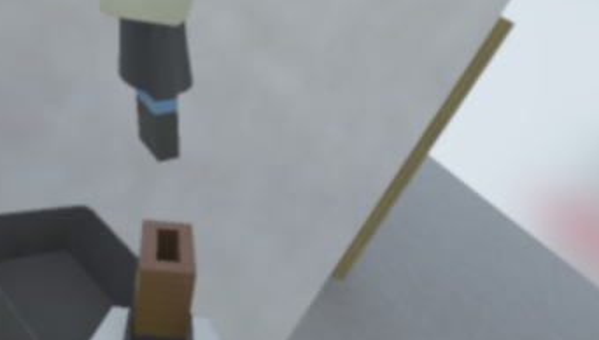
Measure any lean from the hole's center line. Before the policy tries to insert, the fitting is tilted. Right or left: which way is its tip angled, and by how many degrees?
Right, 9.0 degrees
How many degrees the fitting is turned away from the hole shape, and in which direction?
20.0° counterclockwise
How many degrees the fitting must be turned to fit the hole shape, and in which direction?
20.0° clockwise
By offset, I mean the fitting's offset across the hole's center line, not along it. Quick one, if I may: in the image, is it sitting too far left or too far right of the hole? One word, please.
left
